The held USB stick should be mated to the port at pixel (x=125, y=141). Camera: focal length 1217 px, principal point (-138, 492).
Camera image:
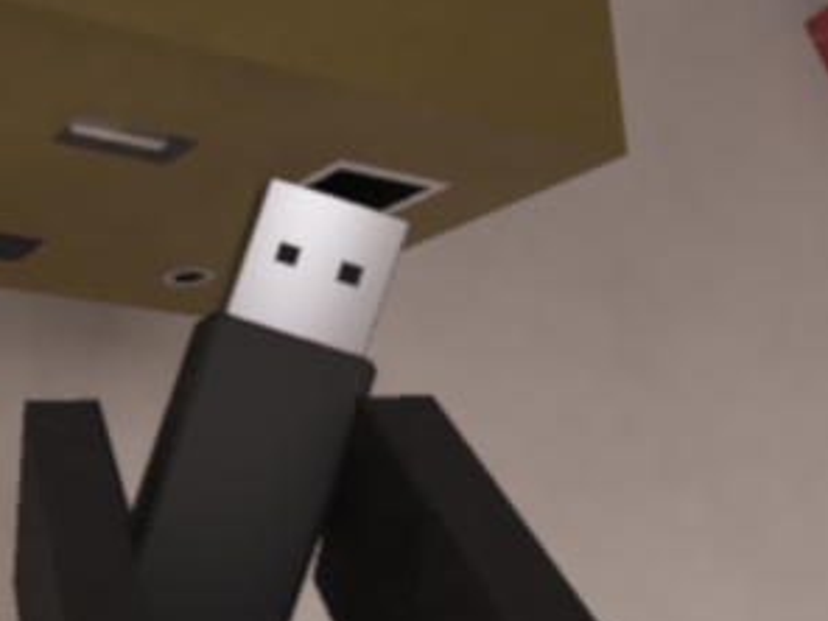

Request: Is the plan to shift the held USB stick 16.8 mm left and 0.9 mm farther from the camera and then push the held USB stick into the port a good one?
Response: No. Swing the held USB stick's back end 21° right and 5° closer to the camera, pivoting on its tip. Roll it 25° clockwise, as seen from its back end. Then make that move, and guide it straight in.
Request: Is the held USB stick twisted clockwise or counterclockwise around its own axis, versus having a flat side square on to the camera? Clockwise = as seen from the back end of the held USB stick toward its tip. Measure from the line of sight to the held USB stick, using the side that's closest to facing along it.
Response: clockwise
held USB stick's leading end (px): (332, 204)
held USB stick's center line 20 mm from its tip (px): (254, 430)
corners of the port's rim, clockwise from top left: (48, 141), (81, 115), (202, 141), (166, 165)
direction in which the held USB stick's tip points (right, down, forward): [0.32, -0.95, -0.02]
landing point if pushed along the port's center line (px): (325, 109)
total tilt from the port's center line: 22°
